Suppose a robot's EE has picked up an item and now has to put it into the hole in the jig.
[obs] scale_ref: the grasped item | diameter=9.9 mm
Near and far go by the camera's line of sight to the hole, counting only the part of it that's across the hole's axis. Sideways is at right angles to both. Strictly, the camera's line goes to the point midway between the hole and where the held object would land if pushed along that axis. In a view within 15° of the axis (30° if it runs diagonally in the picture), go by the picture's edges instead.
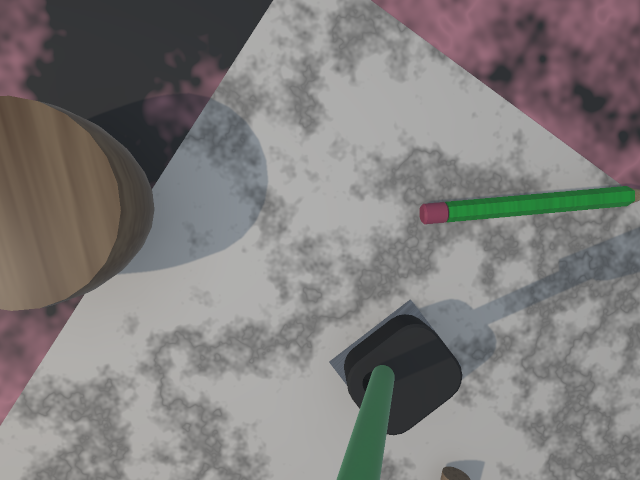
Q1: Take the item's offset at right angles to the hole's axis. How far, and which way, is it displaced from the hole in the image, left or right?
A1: 4.4 mm right
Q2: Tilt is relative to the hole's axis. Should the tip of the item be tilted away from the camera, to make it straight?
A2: No
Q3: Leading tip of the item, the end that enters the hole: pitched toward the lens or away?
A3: Away
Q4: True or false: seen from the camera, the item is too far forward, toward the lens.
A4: True
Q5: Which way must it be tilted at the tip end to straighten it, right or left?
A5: left
